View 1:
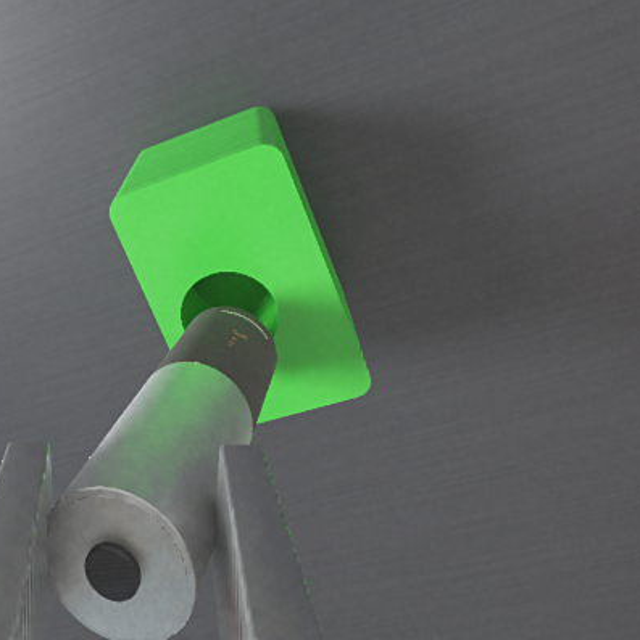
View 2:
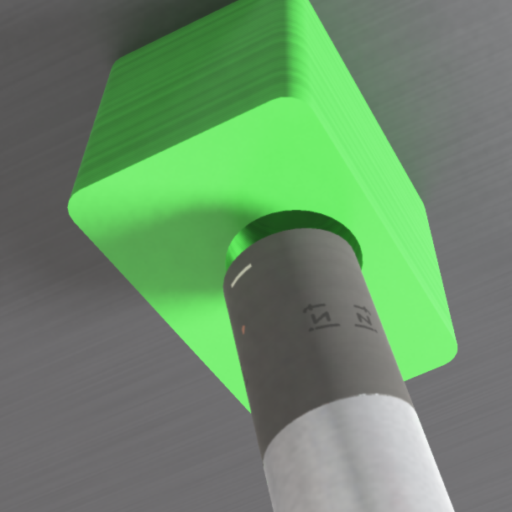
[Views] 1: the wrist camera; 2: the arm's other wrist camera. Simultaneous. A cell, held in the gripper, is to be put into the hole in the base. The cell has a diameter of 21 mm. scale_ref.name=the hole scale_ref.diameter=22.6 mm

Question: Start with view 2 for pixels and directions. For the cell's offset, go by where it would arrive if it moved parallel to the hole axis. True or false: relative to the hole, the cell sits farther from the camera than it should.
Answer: False

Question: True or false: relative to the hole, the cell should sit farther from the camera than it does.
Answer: True

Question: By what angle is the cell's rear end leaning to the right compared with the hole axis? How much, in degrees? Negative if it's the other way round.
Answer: +12

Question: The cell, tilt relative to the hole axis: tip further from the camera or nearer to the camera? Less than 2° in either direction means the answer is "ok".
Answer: Nearer

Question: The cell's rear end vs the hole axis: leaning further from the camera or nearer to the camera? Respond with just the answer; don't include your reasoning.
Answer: Further

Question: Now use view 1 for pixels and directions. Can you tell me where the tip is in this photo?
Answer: (229, 351)

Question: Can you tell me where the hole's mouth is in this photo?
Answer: (229, 316)

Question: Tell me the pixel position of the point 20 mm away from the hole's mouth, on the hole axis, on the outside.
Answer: (227, 364)

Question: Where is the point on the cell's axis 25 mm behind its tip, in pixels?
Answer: (202, 403)

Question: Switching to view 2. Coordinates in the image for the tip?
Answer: (290, 275)

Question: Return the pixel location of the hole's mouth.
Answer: (295, 264)

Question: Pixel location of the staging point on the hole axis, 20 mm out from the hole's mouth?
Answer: (297, 351)

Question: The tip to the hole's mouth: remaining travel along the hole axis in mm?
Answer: 8 mm

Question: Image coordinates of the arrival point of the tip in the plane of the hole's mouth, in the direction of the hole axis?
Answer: (289, 244)

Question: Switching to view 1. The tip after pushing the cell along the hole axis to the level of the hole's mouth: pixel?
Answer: (230, 333)
